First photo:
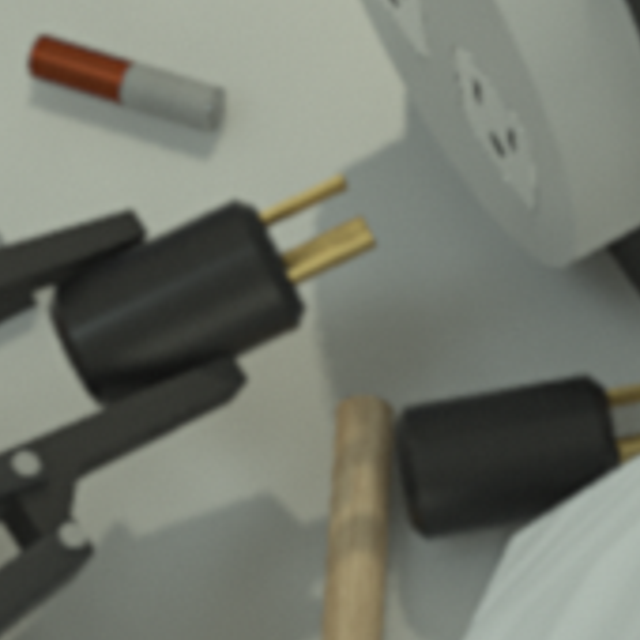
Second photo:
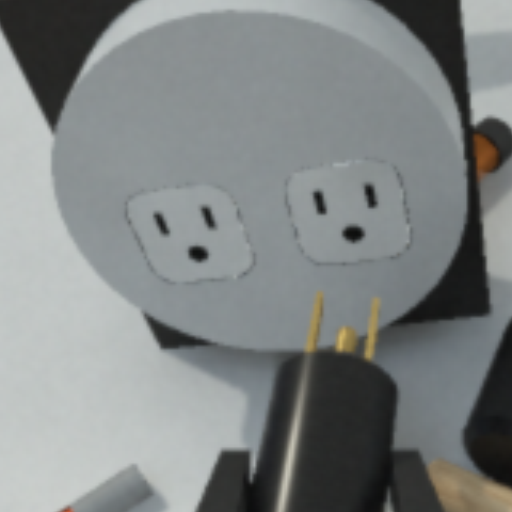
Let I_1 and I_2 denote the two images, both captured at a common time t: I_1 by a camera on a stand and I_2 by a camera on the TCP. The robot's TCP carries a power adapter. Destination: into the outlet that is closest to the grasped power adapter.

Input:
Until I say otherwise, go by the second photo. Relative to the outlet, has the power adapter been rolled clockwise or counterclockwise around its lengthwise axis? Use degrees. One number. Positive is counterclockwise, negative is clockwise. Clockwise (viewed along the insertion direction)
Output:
-12

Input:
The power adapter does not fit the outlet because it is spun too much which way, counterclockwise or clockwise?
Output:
clockwise

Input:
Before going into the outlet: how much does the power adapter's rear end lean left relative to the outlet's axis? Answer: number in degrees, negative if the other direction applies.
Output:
5

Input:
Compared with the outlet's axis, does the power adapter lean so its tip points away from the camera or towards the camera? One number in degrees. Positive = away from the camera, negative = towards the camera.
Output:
-8

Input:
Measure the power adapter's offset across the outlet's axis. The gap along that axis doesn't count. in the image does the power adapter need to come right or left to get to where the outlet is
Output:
left

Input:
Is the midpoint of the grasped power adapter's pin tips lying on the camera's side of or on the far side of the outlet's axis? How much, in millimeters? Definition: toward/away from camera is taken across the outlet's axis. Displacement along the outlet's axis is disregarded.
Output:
5.9 mm to the far side

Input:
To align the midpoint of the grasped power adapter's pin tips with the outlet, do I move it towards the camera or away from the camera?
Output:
Towards

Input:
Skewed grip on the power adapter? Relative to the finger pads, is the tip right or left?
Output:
Right
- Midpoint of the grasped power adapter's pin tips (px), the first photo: (363, 217)
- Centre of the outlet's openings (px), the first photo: (495, 129)
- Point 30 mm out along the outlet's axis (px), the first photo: (359, 202)
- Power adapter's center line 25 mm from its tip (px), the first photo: (245, 274)
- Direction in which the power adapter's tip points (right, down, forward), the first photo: [0.89, -0.44, 0.07]
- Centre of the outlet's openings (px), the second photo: (349, 215)
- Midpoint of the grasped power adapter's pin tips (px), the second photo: (348, 316)
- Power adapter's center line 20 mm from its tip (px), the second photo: (336, 388)
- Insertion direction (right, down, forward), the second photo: [0.06, -0.73, 0.68]
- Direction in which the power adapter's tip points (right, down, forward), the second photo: [0.15, -0.81, 0.57]
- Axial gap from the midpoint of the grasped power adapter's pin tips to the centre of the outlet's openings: 29.7 mm
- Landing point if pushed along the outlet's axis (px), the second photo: (352, 234)
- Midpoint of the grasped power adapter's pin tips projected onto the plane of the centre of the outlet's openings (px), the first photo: (497, 145)

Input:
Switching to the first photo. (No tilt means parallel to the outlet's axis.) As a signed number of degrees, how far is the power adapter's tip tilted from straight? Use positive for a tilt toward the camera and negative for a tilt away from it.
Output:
+9°
